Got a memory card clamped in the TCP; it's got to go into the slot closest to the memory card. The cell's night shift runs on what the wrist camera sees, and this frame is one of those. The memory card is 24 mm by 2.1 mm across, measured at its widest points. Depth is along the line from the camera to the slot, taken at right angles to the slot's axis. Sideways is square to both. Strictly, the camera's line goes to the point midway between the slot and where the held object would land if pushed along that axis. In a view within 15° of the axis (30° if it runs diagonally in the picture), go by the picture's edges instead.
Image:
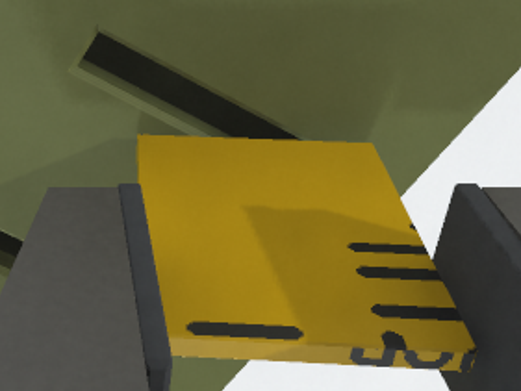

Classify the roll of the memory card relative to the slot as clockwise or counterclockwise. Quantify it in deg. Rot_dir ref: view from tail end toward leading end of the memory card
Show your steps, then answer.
Across its leading end, its midline runs from [136, 142] to [370, 151]
Matched to the slot, that would run from [154, 93] to [345, 197]
So it's rolled about 29° counterclockwise
=> 29° counterclockwise

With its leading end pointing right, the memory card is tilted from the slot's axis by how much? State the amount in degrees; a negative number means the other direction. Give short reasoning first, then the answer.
Leading end at [252, 146]
30 mm back along its center line: [303, 336]
If it were straight, that would be at [319, 342]
The difference has a component of 14.4 px left
At about 13.56 px/mm, that's 14.4 / 13.56 = 1.1 mm
Its tail end leans asin(1.1 / 30) = 2° that way, so its leading end points right
=> 2

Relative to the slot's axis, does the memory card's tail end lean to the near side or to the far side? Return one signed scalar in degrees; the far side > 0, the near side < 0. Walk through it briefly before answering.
If it were straight, the memory card would be seen about 32° from end-on
It's seen about 30° from end-on
Its tail end leans 32 - 30 = 2° to the near side, so its leading end points to the far side
=> -2

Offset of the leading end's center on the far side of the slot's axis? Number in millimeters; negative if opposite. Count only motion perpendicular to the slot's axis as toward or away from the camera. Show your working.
Leading end at [252, 146], slot at [197, 109]
Gap along the axis ≈ 1.7 mm
Pushed straight in, it lands at [249, 138]
Its miss has a component of 43.0 px to the far side
Scale that way ≈ 8.26 px/mm
Offset = 43.0 / 8.26 = 5.2 mm
=> 5.2

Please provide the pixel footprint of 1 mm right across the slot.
9.8

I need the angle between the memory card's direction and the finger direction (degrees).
5

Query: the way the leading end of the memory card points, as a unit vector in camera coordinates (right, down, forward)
[0.08, -0.52, 0.85]

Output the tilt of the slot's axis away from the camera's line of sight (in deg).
28
